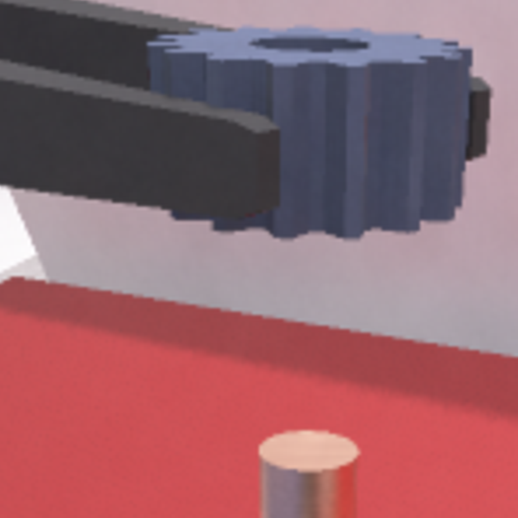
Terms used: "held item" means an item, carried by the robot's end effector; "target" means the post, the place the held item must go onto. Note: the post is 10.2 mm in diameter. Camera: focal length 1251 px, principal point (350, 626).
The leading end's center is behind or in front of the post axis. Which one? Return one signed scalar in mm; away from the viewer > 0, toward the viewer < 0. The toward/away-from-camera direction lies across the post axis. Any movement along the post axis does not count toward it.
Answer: 0.0
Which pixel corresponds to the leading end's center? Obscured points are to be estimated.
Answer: (310, 201)
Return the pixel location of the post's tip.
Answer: (308, 450)
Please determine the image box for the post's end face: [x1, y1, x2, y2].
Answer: [259, 431, 358, 470]
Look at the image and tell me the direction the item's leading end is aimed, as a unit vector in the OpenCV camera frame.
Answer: [-0.02, 0.86, 0.52]
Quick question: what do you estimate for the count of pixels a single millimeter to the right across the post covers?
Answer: 9.7
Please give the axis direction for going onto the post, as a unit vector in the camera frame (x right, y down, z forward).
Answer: [-0.02, 0.86, 0.52]
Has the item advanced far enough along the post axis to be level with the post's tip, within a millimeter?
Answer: No
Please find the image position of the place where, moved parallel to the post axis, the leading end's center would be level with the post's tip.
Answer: (308, 450)
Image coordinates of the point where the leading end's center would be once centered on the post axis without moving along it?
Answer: (310, 201)
